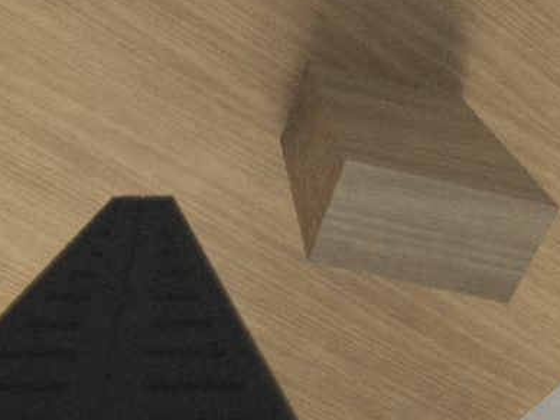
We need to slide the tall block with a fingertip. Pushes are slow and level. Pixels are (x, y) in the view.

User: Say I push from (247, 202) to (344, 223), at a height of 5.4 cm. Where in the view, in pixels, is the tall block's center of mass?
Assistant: (396, 168)

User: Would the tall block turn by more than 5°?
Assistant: Yes.
